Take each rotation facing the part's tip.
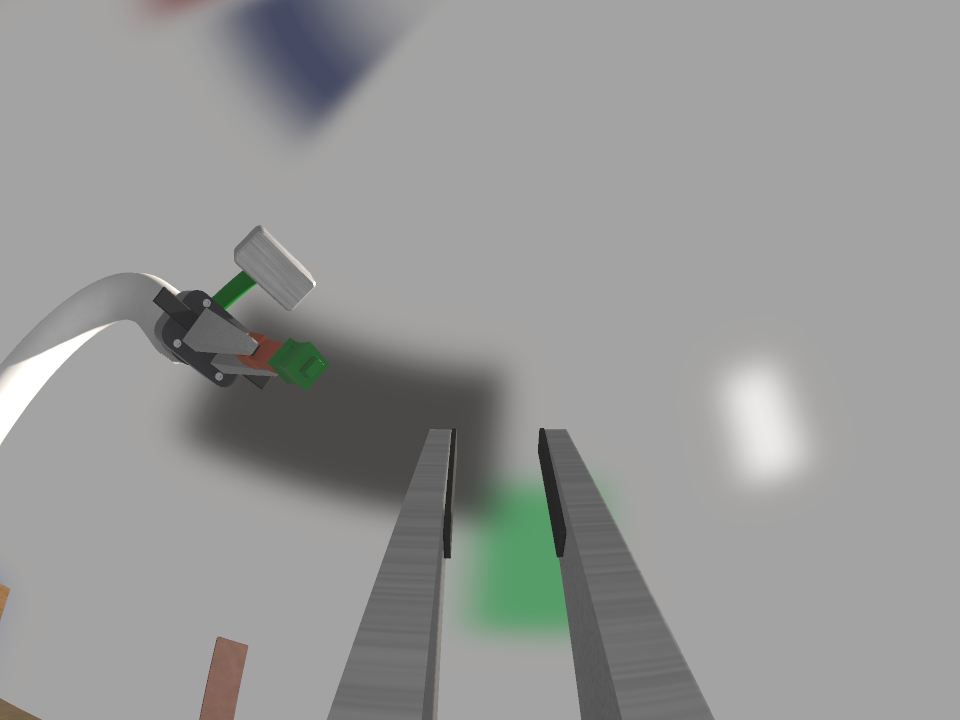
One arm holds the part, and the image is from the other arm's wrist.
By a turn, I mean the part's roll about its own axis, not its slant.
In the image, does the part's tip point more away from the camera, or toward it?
Toward
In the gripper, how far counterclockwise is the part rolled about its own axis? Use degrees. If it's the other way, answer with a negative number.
-7.7
